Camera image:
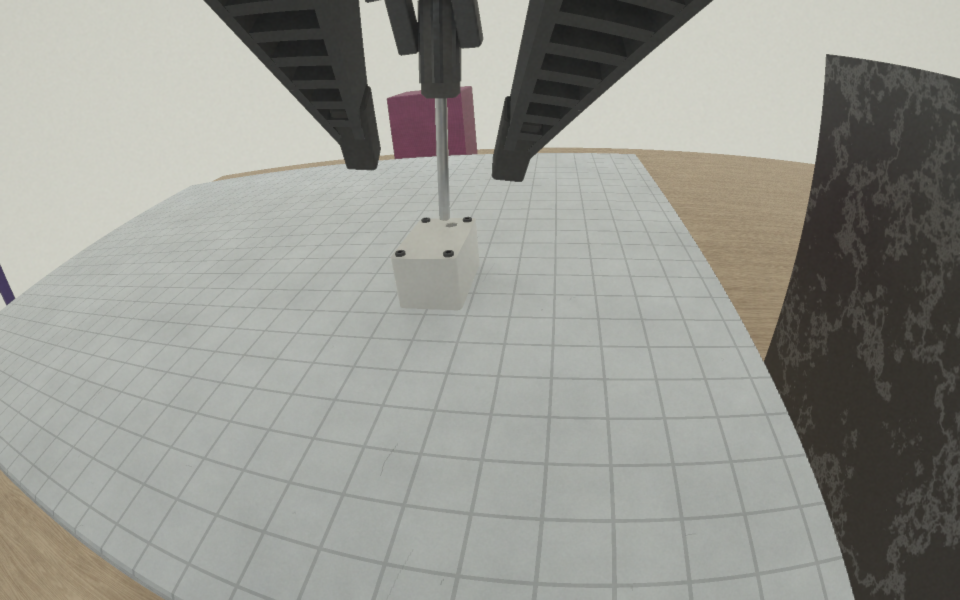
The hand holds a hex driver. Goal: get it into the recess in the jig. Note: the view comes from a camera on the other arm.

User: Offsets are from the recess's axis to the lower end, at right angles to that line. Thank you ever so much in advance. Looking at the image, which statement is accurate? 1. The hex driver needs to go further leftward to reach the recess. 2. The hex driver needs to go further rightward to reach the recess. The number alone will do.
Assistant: 2
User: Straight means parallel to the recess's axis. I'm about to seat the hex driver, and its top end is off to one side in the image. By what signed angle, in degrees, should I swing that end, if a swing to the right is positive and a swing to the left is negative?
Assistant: -4°
